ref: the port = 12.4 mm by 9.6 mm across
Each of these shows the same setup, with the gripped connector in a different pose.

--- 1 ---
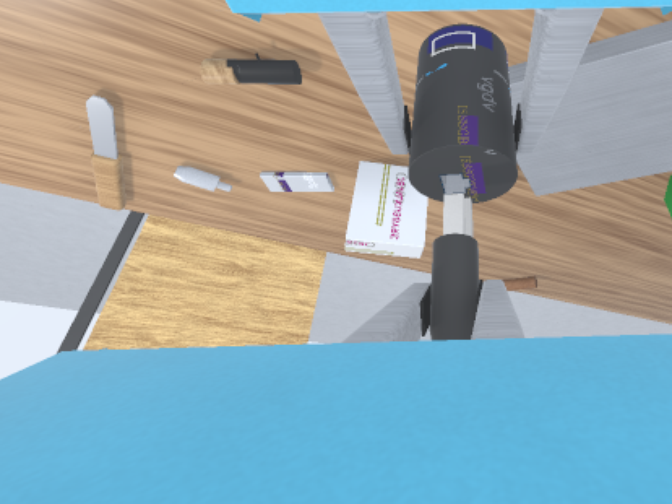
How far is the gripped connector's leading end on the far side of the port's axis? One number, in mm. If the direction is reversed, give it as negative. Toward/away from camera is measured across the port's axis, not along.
-1.2
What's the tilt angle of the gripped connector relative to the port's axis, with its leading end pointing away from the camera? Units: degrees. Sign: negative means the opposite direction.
-1
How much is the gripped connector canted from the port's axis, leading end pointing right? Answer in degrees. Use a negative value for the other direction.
0
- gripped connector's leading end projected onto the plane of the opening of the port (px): [456, 182]
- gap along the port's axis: 7.8 mm

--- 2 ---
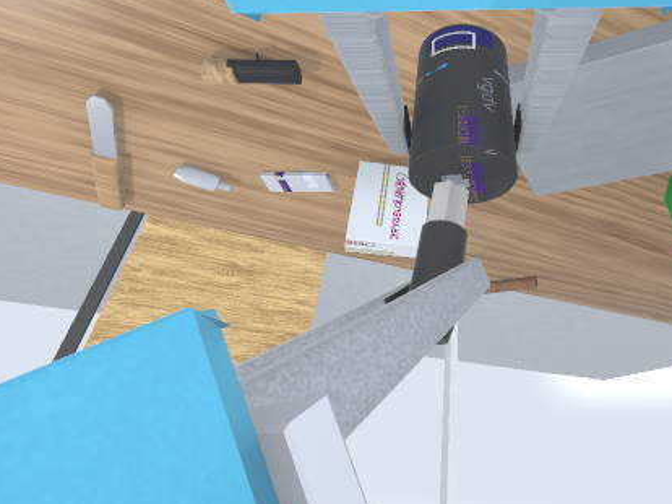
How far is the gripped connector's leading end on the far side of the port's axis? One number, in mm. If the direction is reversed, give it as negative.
-4.6
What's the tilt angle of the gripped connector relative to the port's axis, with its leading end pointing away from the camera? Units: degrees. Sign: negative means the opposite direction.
-1
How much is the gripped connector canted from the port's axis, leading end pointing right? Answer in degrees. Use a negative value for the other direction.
7
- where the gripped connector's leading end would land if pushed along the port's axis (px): [452, 177]
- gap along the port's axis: 5.1 mm

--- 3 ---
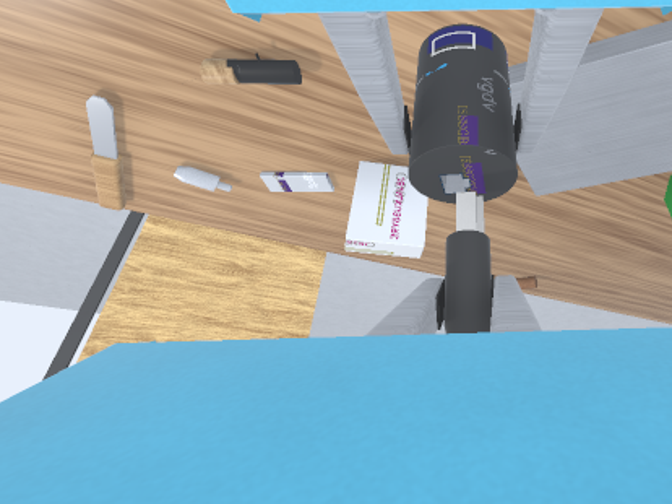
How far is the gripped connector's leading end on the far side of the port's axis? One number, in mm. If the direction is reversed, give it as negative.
2.3
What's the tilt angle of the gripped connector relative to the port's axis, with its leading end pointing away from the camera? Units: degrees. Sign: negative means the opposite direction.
0
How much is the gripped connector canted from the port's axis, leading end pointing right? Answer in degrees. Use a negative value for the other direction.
0
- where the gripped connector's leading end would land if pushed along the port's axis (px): [467, 187]
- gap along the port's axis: 5.1 mm

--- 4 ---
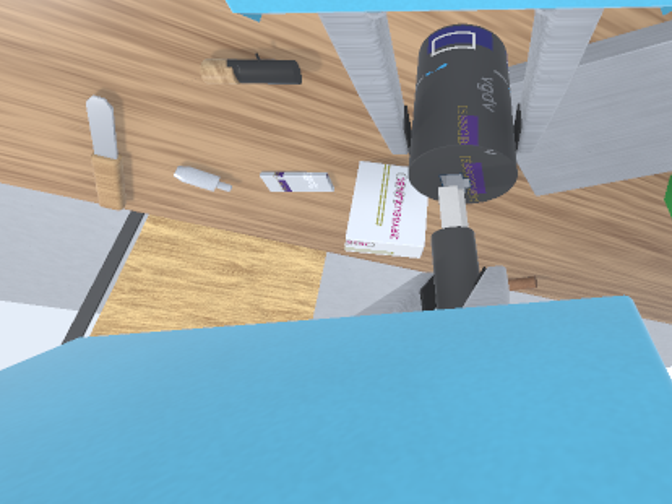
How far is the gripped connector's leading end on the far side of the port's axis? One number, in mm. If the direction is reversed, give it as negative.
-0.1
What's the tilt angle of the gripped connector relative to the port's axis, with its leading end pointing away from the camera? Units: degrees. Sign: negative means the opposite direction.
-7
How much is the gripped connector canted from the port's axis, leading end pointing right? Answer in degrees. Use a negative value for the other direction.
-7
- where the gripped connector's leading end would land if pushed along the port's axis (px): [448, 183]
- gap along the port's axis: 3.7 mm

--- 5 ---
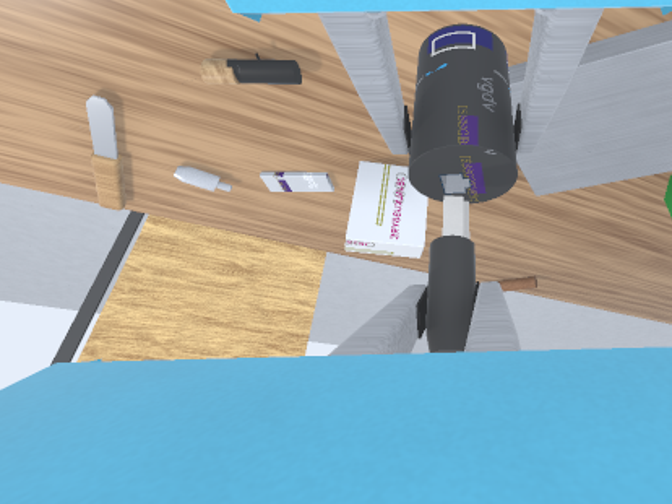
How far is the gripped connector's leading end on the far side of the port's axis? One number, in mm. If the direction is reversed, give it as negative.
0.2
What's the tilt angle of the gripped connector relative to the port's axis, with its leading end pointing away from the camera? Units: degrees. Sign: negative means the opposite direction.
0
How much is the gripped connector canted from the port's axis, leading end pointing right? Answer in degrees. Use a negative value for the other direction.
0
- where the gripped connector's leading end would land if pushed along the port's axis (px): [453, 184]
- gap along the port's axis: 8.0 mm

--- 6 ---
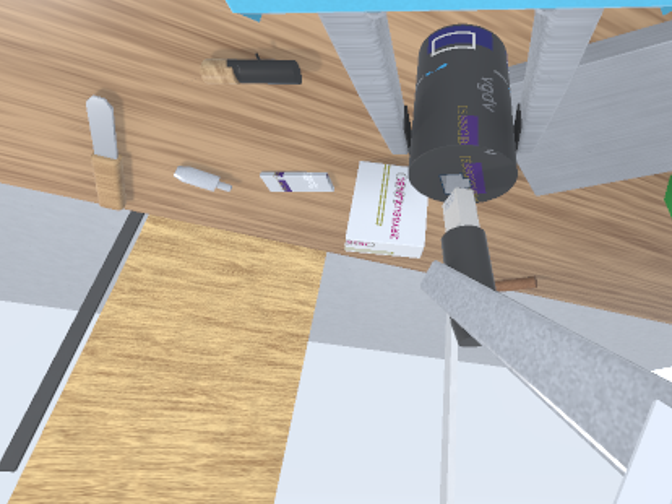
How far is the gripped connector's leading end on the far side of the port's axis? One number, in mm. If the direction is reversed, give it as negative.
0.7
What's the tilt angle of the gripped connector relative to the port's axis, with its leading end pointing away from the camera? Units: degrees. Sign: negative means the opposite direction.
1
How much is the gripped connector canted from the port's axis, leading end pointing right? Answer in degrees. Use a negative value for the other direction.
-8
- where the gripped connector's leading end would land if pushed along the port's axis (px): [457, 185]
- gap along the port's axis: 4.8 mm

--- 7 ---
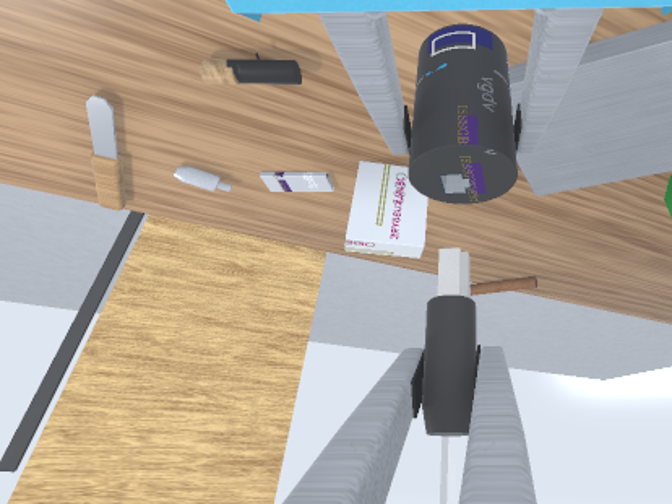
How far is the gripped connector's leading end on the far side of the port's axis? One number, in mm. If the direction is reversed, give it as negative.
0.0
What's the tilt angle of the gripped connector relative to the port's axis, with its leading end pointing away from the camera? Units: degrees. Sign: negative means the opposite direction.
0
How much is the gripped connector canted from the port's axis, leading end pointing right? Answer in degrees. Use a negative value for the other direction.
0
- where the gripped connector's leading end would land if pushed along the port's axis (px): [453, 184]
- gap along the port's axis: 26.6 mm

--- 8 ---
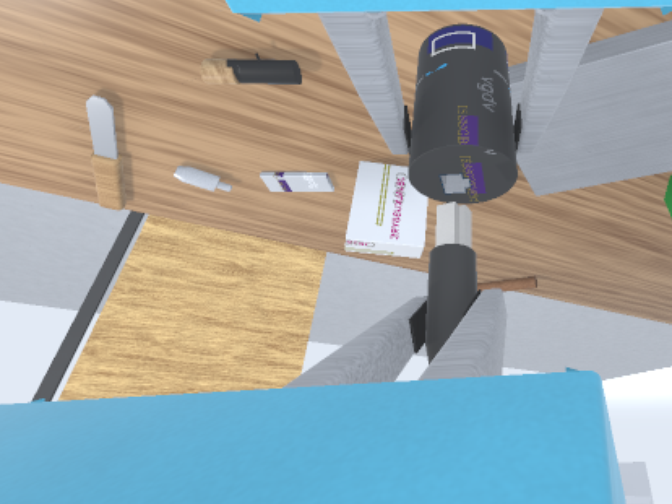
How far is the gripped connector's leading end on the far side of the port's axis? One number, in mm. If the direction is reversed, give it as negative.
-2.0
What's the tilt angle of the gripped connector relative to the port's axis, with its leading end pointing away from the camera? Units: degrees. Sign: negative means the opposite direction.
0
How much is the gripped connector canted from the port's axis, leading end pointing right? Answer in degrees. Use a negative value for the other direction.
0
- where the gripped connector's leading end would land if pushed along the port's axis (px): [453, 181]
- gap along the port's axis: 11.7 mm
